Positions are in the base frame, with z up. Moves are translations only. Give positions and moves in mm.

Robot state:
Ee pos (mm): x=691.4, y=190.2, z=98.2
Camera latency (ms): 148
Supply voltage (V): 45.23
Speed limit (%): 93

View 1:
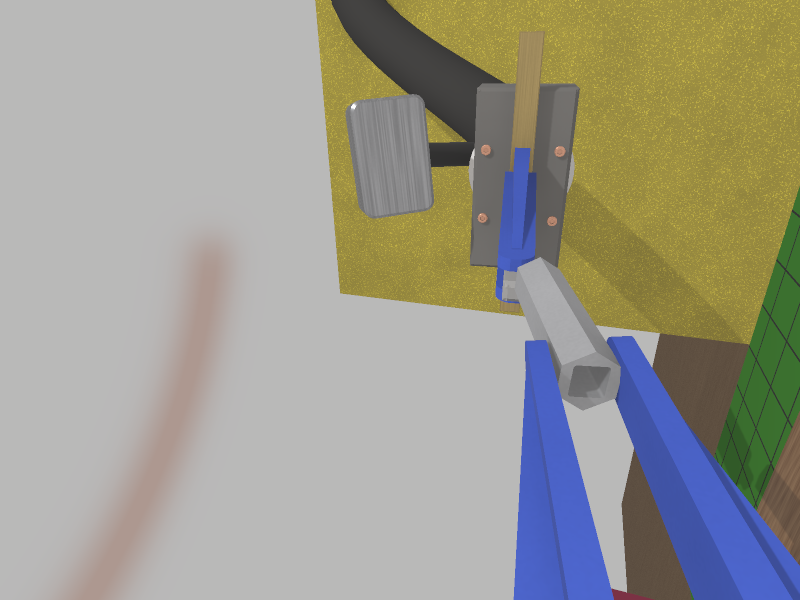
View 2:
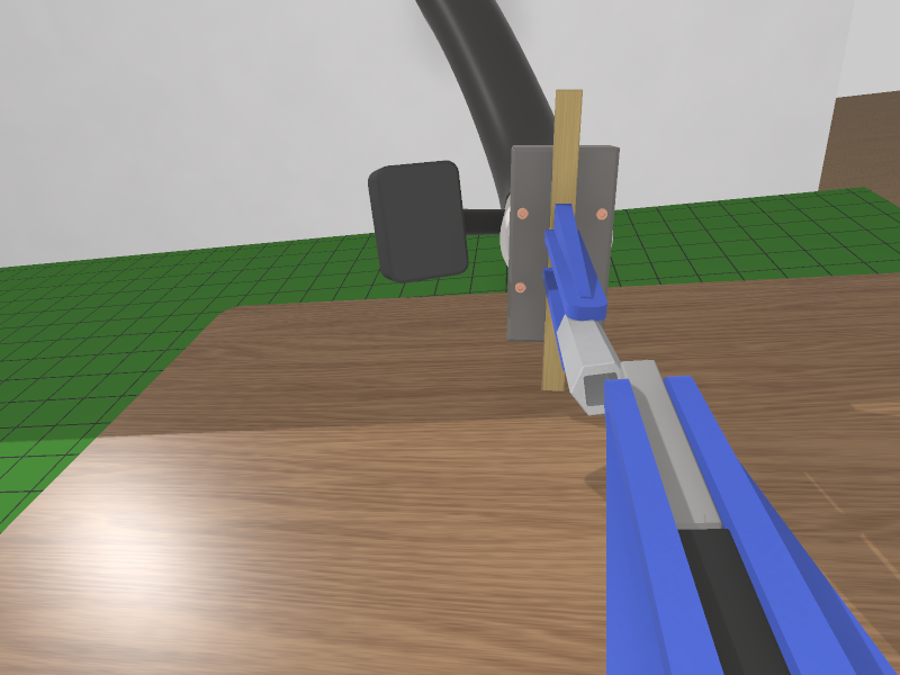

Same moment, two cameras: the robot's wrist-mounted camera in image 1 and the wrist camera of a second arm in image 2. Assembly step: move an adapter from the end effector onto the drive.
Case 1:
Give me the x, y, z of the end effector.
x=691.4, y=190.2, z=98.2
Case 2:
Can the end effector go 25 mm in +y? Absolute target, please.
x=691.4, y=215.2, z=98.2
